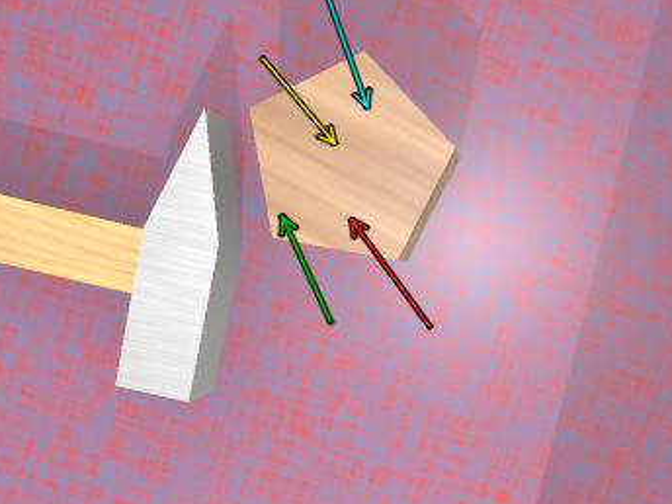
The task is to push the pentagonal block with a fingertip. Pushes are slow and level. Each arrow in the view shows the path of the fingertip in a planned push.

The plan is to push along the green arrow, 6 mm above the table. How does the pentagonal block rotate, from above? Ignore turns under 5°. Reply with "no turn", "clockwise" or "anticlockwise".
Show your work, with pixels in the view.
The push goes from (330, 322) to (282, 216).
In the view, it goes mostly up.
The center of mass is at (356, 167). Projected to the push's height, it's at (360, 169).
The push's line passes left of the center of mass.
Pushing up, left of the center of mass, turns it clockwise.
Answer: clockwise
